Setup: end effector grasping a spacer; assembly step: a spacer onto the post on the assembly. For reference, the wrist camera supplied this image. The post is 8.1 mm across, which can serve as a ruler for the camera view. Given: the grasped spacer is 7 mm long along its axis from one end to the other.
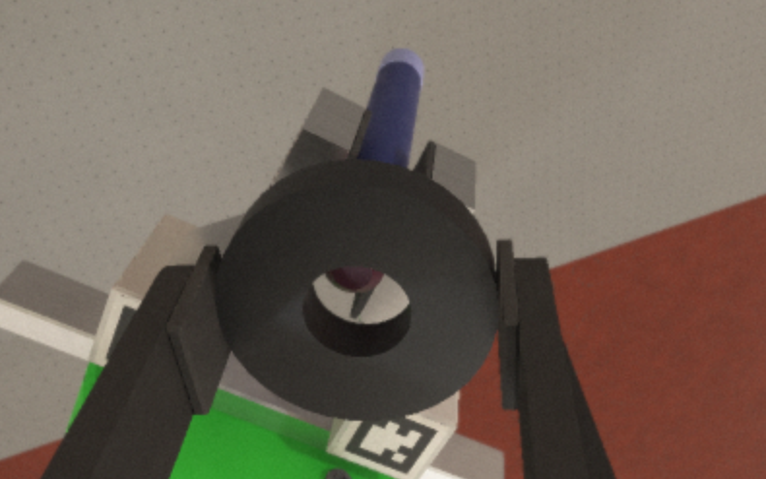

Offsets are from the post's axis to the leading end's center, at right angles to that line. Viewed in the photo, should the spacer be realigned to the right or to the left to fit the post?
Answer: Left

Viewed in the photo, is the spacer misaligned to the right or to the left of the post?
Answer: Right

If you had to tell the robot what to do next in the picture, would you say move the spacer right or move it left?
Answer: I'd say move it left.
